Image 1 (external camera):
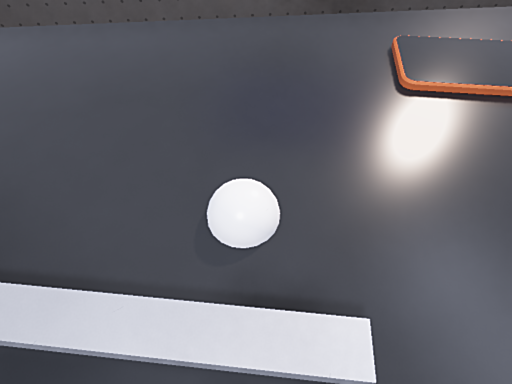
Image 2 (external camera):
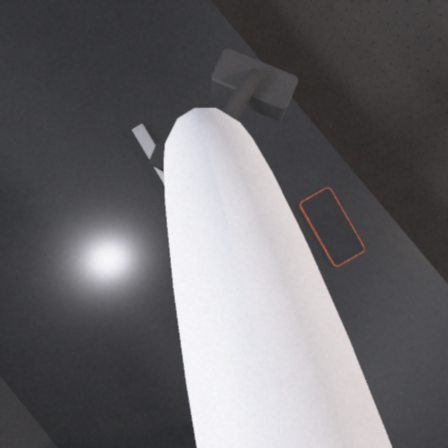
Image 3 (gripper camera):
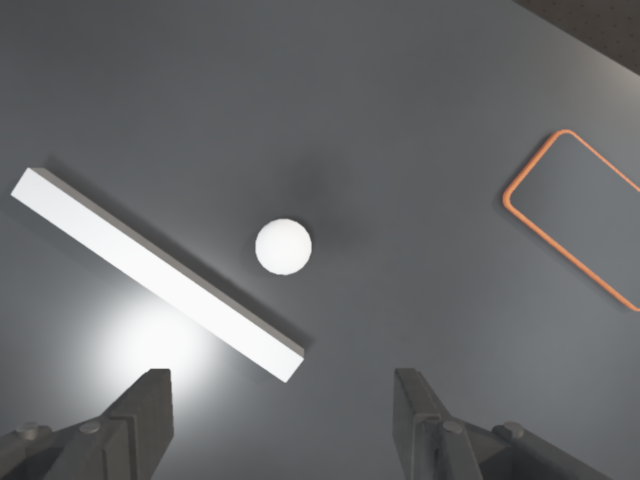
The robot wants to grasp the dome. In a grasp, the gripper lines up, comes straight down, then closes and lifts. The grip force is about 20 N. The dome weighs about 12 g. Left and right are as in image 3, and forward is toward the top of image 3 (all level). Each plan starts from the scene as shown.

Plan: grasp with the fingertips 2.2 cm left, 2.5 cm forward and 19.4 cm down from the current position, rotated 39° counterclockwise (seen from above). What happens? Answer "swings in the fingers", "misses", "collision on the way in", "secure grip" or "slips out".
secure grip

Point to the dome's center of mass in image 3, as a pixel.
(282, 248)

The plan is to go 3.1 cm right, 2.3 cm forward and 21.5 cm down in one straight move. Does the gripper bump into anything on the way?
Yes.
